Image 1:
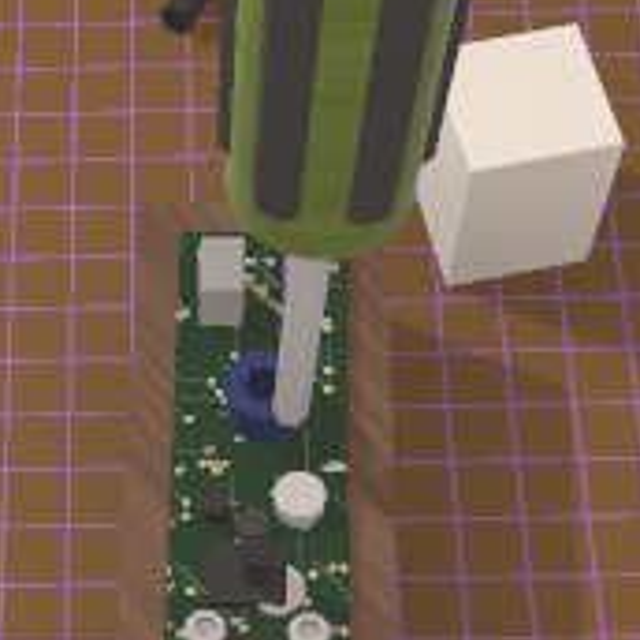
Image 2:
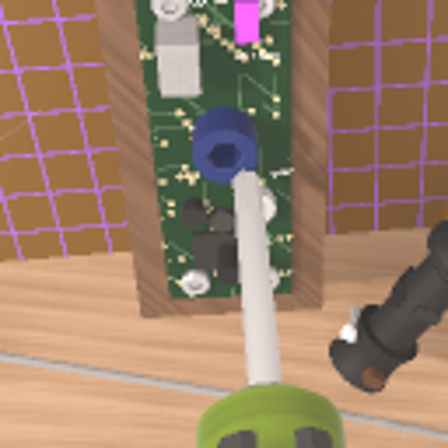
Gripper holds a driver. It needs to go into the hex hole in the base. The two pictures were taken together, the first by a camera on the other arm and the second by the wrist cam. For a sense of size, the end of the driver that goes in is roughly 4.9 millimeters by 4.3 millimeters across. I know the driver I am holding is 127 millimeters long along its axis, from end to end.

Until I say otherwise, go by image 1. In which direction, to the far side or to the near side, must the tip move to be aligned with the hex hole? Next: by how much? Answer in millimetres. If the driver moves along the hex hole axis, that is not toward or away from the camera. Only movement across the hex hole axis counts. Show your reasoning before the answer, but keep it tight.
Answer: Image 1: tip at [290, 412], hex hole at [265, 383]
Image 2: tip at [246, 179], hex hole at [225, 157]
Let g be the gap along the axis, d the offset away from image 1's camera, and s the offset to the right in image 1
s ≈ 3.7 mm
In image 1 it looks -3.7 mm out along the axis: 0.53 g + 0.85 d - 0.01 s = -3.7
In image 2 it looks 3.9 mm out along the axis: 0.59 g - 0.81 d + 0.03 s = 3.9
Solving: g = 0.3 mm, d = -4.5 mm
Answer: 4.5 mm to the far side

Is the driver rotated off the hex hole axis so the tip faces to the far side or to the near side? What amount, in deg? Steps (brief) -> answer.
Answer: Tip at [290, 412]
50 mm back along its center line: [318, 198]
If it were straight, that would be at [310, 177]
The difference has a component of 19.7 px to the near side
At about 7.41 px/mm, that's 19.7 / 7.41 = 2.7 mm
Its back end leans asin(2.7 / 50) = 3° that way, so its tip points to the far side
Answer: 3 degrees to the far side

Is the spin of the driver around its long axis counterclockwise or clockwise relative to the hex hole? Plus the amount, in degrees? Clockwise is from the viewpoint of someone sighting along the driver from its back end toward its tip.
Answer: Can't tell exactly from this view: probably between 28 degrees clockwise and 1 degree counterclockwise. A closer look or another angle would help.

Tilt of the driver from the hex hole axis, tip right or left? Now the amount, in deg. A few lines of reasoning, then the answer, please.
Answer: Tip at [290, 412]
50 mm back along its center line: [318, 198]
If it were straight, that would be at [310, 177]
The difference has a component of 9.0 px right
At about 9.11 px/mm, that's 9.0 / 9.11 = 1.0 mm
Its back end leans asin(1.0 / 50) = 1° that way, so its tip points left
Answer: 1 degree left

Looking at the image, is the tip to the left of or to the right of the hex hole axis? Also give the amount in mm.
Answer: 3.7 mm right

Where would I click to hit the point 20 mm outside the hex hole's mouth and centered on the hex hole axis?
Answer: [270, 300]

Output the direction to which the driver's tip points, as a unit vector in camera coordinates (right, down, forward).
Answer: [0.02, 0.36, 0.93]

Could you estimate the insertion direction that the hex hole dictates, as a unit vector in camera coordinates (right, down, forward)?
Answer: [0.03, 0.41, 0.91]

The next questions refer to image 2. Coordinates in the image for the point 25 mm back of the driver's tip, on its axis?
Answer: [256, 283]

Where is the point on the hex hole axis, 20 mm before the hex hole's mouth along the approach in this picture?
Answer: [228, 233]

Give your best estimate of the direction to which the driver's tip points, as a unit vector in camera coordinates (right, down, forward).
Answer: [-0.10, -0.73, 0.67]

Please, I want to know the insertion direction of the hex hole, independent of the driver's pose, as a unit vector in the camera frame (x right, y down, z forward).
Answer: [-0.09, -0.70, 0.71]

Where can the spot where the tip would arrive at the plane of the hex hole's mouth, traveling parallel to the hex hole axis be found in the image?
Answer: [246, 178]

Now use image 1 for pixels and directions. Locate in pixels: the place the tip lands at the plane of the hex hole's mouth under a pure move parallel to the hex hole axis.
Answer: [290, 413]
